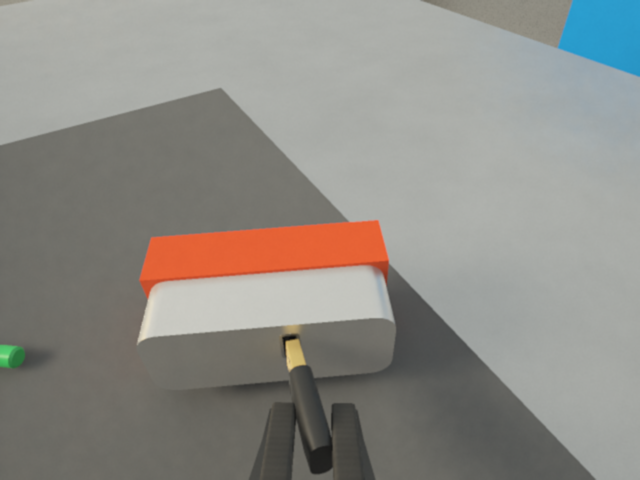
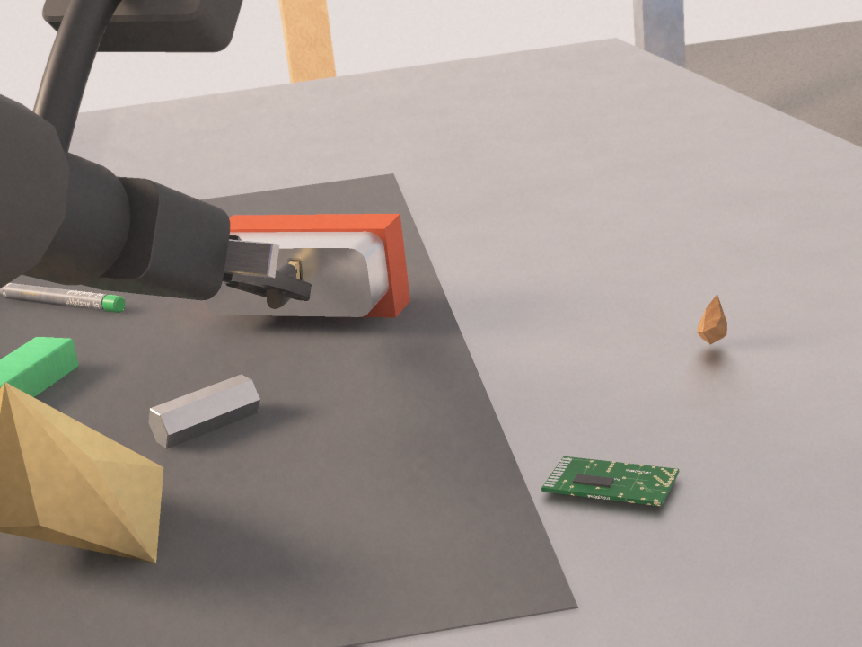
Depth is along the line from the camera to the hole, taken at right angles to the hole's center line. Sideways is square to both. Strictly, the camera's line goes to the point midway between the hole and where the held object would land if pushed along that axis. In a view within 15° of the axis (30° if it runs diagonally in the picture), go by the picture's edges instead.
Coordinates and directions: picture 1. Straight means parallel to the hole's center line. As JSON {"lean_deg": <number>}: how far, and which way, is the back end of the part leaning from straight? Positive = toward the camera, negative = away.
{"lean_deg": 8}
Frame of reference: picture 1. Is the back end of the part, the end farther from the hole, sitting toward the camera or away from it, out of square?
Toward the camera
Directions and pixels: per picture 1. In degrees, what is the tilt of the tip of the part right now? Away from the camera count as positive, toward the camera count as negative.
+8°
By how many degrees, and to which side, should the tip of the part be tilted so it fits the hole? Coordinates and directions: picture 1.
10° to the right
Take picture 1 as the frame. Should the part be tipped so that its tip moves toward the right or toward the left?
Its tip should move toward the right.
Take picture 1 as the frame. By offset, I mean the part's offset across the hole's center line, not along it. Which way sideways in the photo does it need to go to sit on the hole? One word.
left
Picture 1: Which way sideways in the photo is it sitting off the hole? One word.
right
